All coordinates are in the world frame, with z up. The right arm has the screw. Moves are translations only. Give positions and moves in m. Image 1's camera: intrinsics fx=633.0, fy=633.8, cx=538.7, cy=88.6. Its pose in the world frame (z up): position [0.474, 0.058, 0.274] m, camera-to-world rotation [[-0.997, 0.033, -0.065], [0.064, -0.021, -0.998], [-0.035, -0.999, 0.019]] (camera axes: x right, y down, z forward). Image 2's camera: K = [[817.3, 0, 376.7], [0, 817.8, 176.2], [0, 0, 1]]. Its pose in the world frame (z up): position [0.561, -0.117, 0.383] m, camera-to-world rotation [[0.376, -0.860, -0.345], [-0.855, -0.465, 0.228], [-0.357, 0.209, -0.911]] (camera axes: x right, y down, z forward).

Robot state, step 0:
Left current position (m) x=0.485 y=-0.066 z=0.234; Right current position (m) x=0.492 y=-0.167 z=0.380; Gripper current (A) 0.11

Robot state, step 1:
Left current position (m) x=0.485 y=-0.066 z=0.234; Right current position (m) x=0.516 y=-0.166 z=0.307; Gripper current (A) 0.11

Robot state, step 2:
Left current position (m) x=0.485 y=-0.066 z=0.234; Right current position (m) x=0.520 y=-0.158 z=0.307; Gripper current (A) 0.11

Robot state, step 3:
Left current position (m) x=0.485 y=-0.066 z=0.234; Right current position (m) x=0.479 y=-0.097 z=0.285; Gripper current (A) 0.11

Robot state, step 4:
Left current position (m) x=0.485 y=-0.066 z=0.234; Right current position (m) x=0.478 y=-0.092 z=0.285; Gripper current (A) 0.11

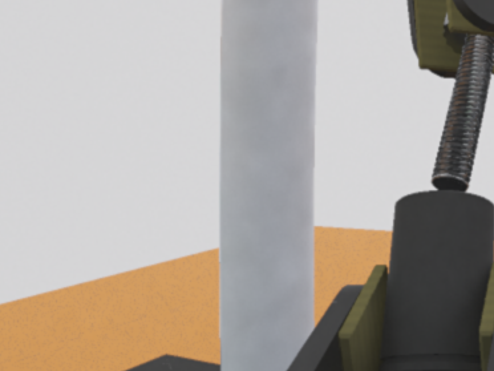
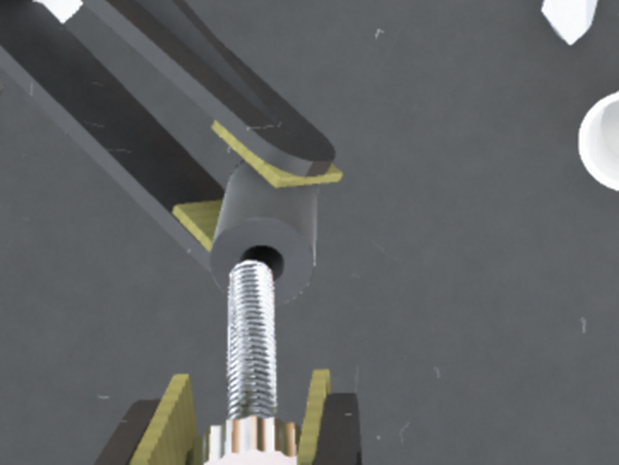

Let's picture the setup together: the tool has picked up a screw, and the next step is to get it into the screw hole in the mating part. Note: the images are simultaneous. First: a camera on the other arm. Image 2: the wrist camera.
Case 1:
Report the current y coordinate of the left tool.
-0.066
